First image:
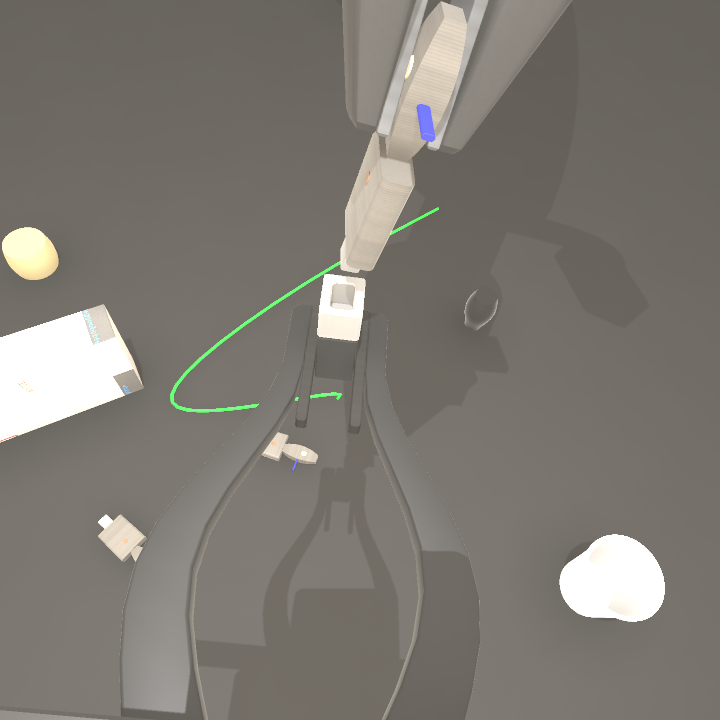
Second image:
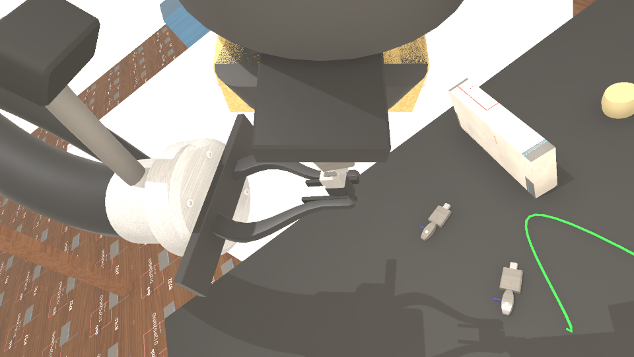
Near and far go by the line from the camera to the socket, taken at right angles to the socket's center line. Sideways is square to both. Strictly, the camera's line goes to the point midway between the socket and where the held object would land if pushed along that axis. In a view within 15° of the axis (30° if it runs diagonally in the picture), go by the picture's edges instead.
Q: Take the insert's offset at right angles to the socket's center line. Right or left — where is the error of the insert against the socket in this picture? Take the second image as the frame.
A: Right
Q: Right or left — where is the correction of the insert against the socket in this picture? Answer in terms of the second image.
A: Left
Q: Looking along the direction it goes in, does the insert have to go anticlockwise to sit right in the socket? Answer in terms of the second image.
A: No
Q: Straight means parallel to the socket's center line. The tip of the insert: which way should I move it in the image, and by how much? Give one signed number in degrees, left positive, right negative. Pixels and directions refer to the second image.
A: 6°
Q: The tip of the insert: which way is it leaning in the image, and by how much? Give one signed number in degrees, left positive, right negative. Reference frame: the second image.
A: -6°
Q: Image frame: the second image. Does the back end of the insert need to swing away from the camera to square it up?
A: Yes
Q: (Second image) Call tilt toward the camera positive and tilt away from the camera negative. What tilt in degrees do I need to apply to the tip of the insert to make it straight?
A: +10°
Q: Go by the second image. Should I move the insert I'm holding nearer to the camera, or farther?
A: I should move it farther.
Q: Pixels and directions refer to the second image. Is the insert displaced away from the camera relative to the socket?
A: No
